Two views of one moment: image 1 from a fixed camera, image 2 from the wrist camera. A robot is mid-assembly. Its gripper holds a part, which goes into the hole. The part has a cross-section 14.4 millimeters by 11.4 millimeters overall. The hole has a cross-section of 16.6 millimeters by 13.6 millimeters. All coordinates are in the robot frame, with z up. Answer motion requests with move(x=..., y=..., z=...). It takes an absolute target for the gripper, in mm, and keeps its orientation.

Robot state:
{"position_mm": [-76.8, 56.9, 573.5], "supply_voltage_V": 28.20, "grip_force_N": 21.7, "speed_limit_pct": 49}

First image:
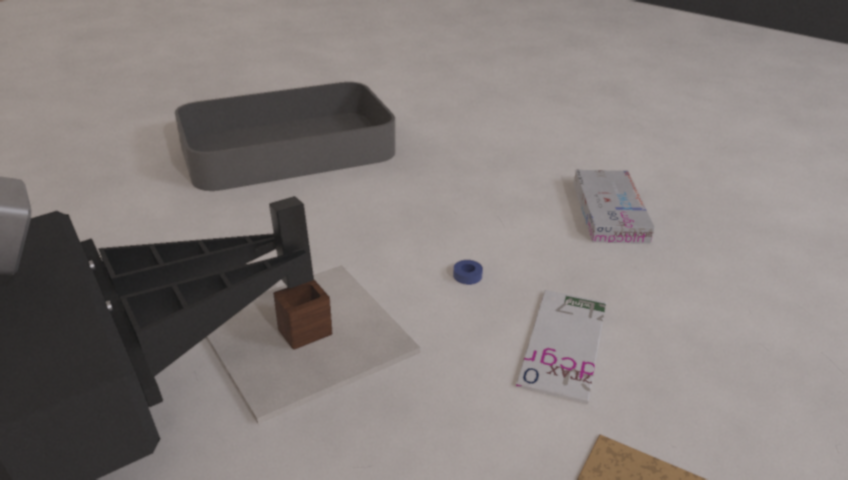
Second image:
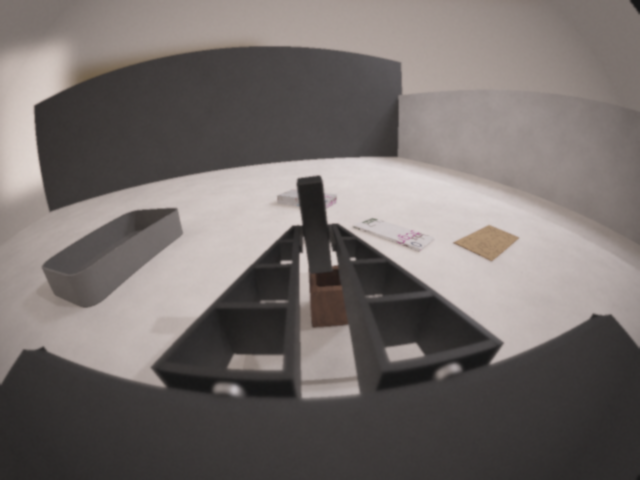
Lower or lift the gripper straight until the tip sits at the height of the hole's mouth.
move(x=-76.8, y=56.9, z=566.6)
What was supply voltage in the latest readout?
28.20 V
